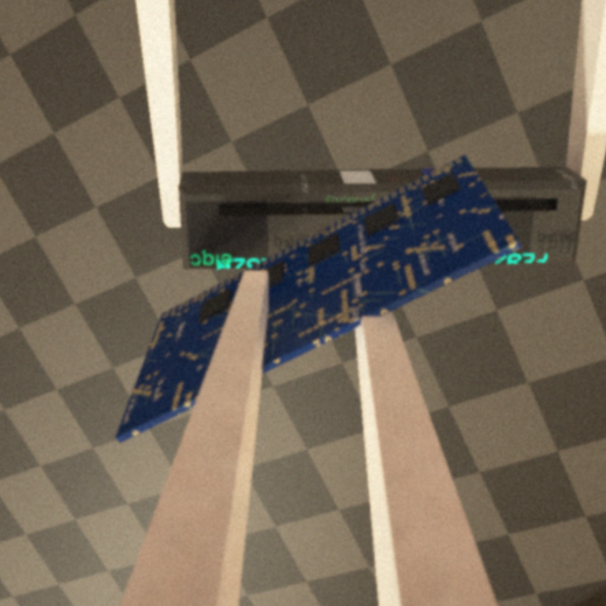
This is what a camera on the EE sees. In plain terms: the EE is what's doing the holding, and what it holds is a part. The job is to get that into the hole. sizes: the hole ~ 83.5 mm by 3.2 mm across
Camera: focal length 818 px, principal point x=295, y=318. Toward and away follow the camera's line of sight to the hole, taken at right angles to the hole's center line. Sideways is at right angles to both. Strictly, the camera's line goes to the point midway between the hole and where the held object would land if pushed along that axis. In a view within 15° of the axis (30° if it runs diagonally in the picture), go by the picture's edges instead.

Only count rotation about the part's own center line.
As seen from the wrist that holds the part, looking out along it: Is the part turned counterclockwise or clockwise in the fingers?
Counterclockwise
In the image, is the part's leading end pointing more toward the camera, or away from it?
Away
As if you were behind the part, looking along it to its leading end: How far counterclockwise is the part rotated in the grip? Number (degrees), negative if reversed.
30
